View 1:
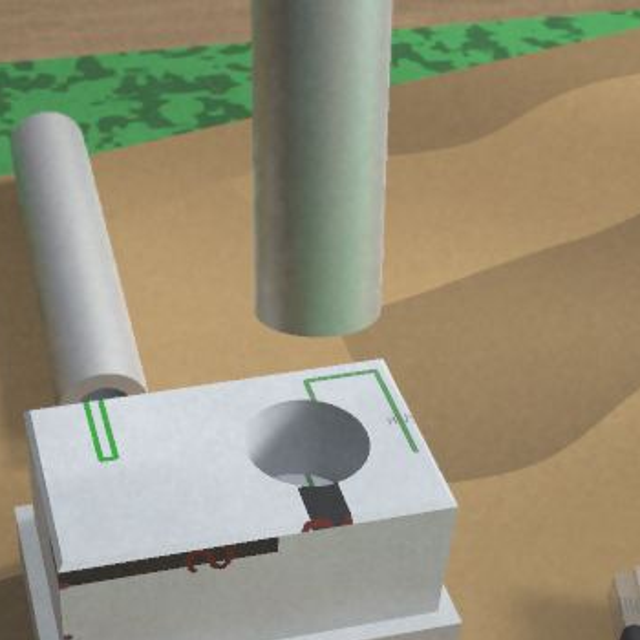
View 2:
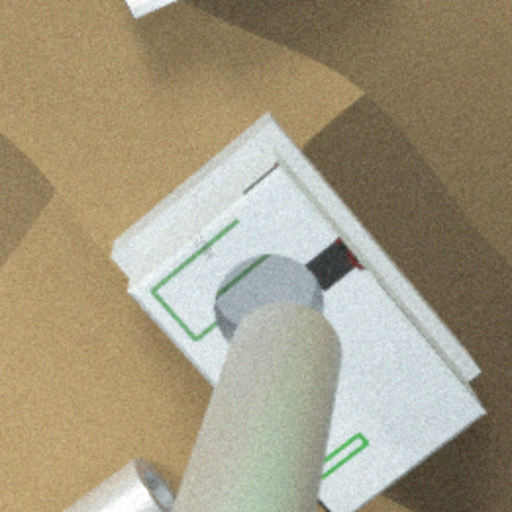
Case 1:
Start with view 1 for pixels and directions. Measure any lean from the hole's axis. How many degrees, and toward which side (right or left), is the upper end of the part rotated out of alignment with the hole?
3.9° to the left
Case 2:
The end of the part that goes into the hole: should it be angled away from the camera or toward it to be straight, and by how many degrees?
Away from the camera, 12.7°
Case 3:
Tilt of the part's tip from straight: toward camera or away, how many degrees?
Toward, 12.7°
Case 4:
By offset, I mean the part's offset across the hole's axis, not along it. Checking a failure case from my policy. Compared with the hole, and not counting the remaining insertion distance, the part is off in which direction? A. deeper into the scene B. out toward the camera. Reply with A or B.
B
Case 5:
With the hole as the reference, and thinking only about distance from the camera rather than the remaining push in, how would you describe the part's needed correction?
Further from the camera
